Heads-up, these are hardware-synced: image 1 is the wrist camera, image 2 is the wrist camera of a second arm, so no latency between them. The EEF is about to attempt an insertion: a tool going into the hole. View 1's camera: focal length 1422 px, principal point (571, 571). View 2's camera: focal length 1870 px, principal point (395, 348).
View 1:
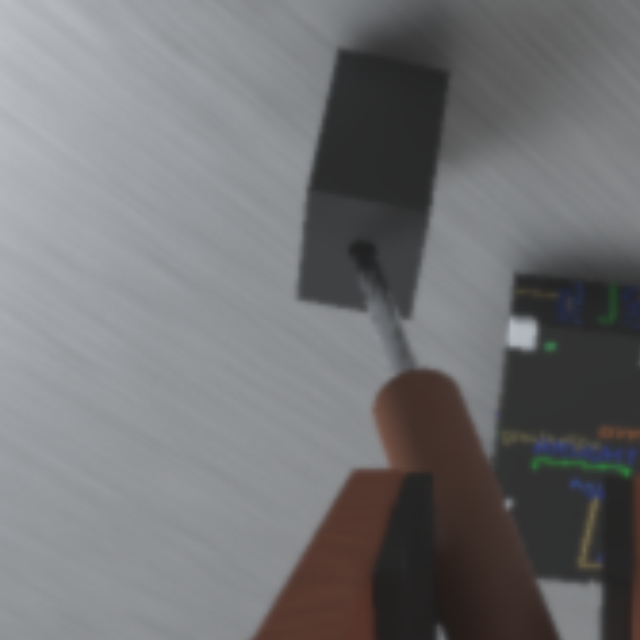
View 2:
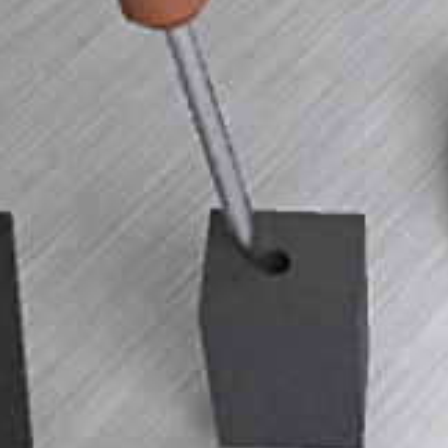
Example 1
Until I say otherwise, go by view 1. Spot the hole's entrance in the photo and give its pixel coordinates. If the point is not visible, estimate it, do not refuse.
(363, 252)

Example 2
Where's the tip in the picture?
(357, 240)

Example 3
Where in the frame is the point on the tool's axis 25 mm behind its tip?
(398, 352)

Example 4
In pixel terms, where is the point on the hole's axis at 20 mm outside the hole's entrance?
(343, 366)

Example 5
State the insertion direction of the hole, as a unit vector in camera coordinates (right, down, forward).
[0.03, -0.80, 0.60]

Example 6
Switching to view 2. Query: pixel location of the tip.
(256, 266)

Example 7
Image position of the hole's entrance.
(274, 262)

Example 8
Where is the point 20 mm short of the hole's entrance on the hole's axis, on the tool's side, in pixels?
(263, 150)

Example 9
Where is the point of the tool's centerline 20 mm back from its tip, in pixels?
(208, 121)

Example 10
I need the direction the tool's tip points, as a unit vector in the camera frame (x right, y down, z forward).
[0.21, 0.74, 0.64]

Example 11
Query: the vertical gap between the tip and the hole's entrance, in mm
0

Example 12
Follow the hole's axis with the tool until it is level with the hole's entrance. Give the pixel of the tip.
(256, 268)

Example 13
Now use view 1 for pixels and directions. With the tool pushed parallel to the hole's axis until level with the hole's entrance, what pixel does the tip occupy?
(357, 239)

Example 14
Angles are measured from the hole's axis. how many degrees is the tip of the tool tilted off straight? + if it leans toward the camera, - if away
-14°

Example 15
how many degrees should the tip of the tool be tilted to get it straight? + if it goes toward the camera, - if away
+14°

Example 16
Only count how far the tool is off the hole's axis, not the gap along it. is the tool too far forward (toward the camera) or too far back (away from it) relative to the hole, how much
too far forward, 2 mm

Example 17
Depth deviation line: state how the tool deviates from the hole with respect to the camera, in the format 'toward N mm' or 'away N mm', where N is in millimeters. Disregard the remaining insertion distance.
toward 2 mm

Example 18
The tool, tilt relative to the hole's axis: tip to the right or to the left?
left

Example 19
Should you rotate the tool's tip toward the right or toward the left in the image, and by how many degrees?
Toward the right, 15°
